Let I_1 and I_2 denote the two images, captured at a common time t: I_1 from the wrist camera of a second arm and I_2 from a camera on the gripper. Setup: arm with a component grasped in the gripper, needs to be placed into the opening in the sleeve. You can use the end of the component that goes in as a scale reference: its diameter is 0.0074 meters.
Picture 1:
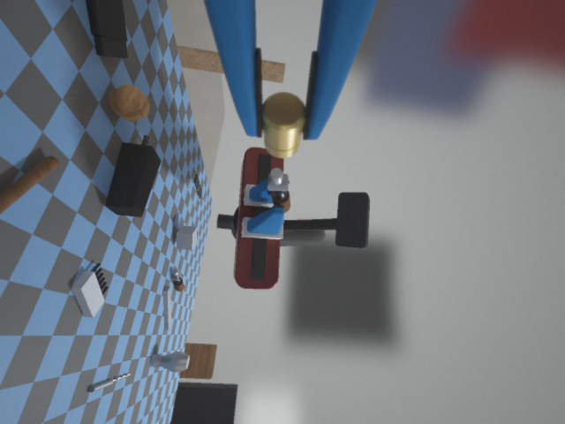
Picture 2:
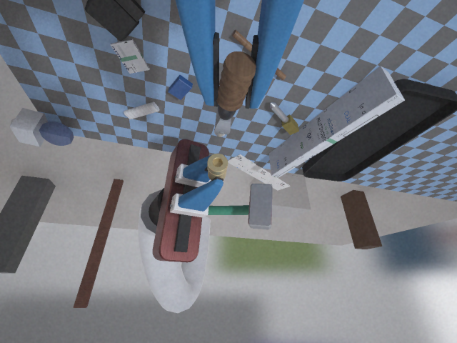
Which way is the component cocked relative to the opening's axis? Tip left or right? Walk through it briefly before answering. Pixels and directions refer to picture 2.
Tip at (219, 131)
50 mm back along its center line: (238, 71)
If it were straight, that would be at (225, 60)
The difference has a component of 13.8 px right
At about 2.47 px/mm, that's 13.8 / 2.47 = 5.6 mm
Its rear end leans asin(5.6 / 50) = 6° that way, so its tip points left
So: Left
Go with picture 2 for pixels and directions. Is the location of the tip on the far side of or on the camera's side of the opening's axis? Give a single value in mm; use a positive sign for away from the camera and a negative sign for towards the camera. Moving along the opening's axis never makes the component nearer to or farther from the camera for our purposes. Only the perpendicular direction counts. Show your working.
Picture 2: tip at (219, 131), opening at (217, 162)
Picture 1: tip at (276, 173), opening at (282, 141)
Let g be the gap along the axis, d the offset away from picture 2's camera, and s the offset to the right in picture 2
s ≈ -0.1 mm
In picture 2 it looks 19.1 mm out along the axis: 0.45 g + 0.9 d = 19.1
In picture 1 it looks -2.5 mm across the axis (right is positive): -1.0 d - 0.01 s = -2.5
Solving: g = 37.4 mm, d = 2.5 mm
So: 2.5
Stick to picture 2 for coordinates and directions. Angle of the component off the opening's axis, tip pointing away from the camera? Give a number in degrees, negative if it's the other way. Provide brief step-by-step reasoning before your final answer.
Tip at (219, 131)
50 mm back along its center line: (238, 71)
If it were straight, that would be at (225, 60)
The difference has a component of 8.5 px towards the camera
At about 1.75 px/mm, that's 8.5 / 1.75 = 4.9 mm
Its rear end leans asin(4.9 / 50) = 6° that way, so its tip points away from the camera
So: 6
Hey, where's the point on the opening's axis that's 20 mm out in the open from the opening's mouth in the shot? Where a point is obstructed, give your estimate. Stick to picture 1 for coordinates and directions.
(281, 160)
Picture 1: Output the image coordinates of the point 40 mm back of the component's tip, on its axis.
(281, 199)
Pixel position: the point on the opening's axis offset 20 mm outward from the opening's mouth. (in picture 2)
(218, 149)
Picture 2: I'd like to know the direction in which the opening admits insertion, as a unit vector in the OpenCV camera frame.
[-0.08, 0.40, 0.91]
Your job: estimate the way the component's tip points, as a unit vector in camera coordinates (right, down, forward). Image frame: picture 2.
[-0.19, 0.30, 0.93]
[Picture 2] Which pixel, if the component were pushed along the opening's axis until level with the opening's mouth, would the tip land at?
(217, 159)
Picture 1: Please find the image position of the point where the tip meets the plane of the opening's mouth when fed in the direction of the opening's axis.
(276, 141)
